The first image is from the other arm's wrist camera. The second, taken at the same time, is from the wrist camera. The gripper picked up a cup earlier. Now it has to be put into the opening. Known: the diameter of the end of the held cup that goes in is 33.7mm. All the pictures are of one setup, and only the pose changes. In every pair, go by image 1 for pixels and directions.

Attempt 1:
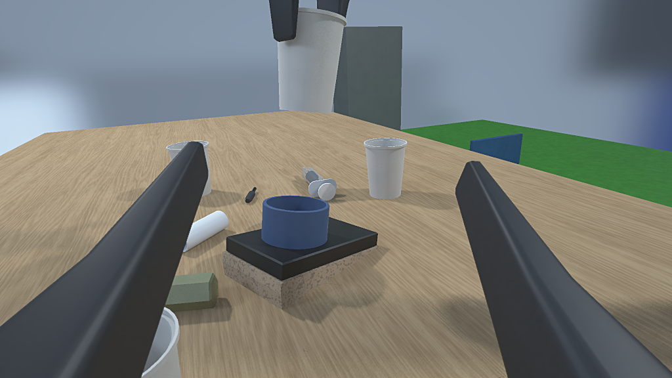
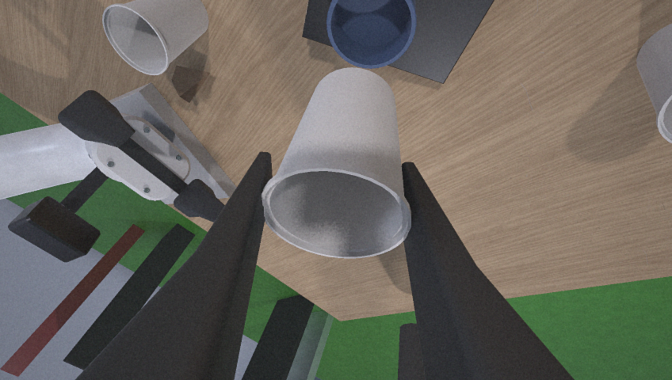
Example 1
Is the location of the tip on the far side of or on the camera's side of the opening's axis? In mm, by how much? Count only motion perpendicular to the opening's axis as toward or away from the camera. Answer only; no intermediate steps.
camera's side, 4 mm

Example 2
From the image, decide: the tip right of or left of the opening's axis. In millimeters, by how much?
right, 2 mm
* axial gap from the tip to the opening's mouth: 63 mm

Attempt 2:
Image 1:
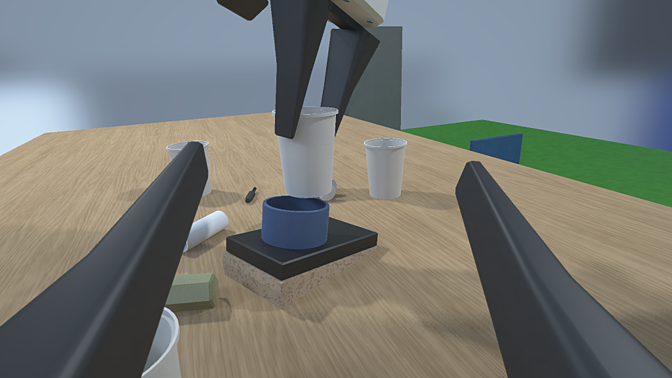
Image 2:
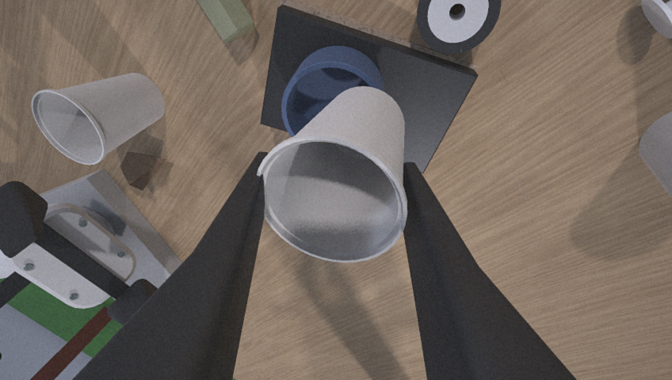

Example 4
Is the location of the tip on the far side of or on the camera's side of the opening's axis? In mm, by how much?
far side, 12 mm

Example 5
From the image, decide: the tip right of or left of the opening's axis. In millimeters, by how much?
right, 8 mm
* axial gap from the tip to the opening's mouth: 7 mm

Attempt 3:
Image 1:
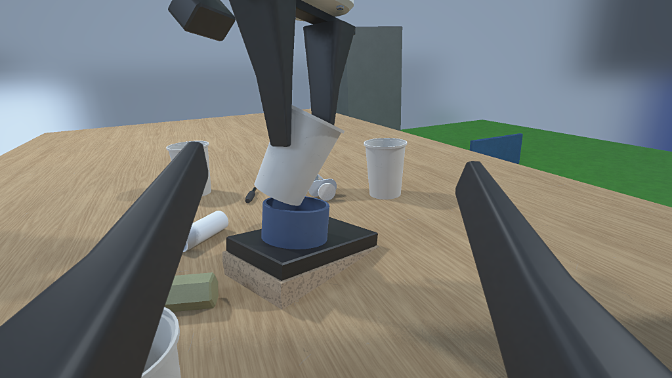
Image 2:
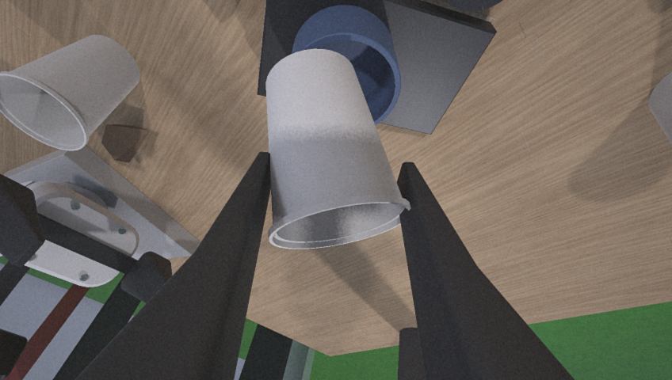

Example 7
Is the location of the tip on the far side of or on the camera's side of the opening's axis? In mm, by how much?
camera's side, 6 mm

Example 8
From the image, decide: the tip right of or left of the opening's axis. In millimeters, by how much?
left, 13 mm
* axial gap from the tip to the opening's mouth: 7 mm
